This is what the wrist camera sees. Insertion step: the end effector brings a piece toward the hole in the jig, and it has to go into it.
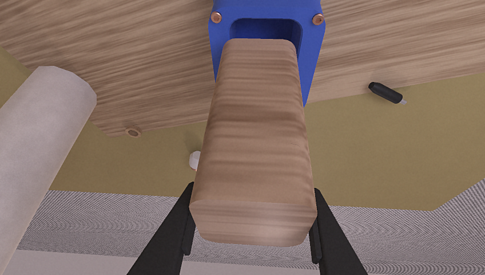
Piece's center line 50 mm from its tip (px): (255, 135)
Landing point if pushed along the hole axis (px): (258, 58)
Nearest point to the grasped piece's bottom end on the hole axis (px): (263, 65)
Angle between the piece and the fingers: 3.6°
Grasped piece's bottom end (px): (258, 71)
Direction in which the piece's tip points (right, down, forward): [0.06, -0.76, 0.64]
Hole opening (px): (263, 52)
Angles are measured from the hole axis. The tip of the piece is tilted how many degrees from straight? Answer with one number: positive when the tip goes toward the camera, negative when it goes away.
-2.6°
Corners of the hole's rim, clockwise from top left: (228, 19), (303, 20), (292, 80), (231, 78)
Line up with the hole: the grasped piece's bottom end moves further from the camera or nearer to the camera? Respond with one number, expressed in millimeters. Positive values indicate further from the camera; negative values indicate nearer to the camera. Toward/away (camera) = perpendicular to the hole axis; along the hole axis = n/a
-4.2
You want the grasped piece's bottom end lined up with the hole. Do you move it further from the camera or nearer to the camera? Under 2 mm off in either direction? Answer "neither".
Nearer
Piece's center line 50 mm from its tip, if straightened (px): (255, 138)
